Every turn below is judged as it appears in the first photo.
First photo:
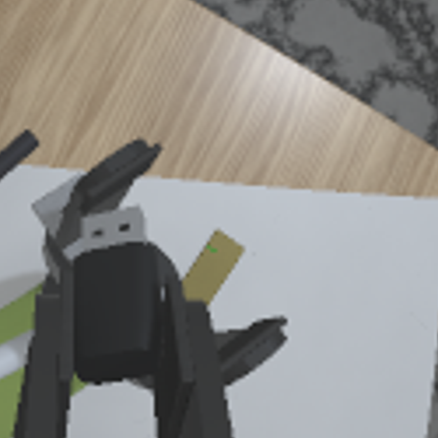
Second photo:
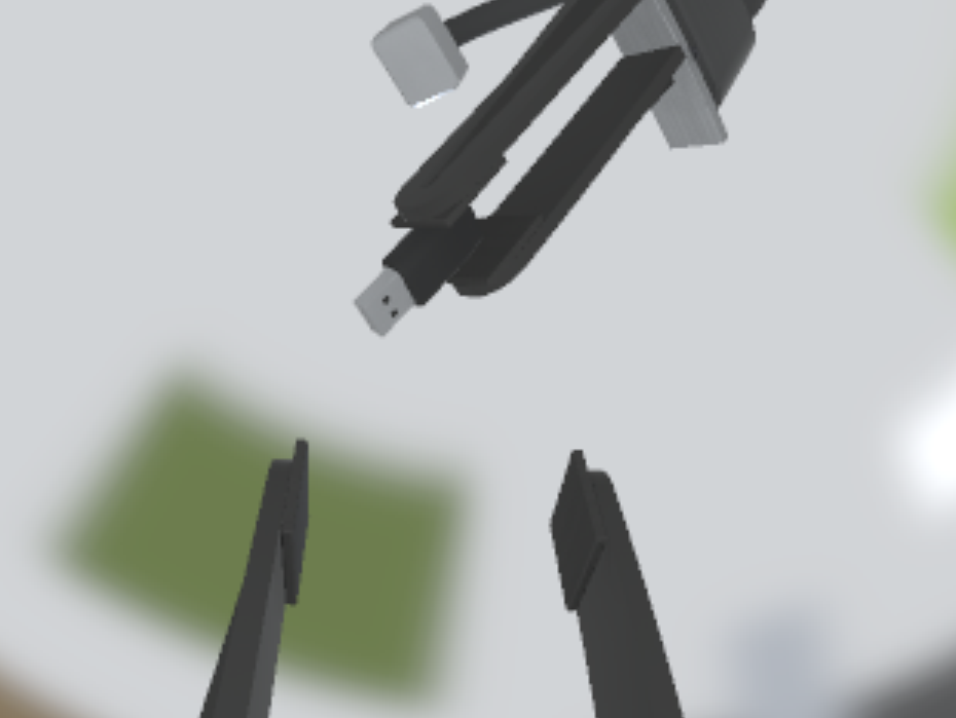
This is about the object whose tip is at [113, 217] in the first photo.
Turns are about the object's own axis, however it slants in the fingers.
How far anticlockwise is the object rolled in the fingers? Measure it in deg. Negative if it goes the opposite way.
21.9

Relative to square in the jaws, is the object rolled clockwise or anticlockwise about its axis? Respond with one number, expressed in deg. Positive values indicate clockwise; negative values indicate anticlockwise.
-21.9
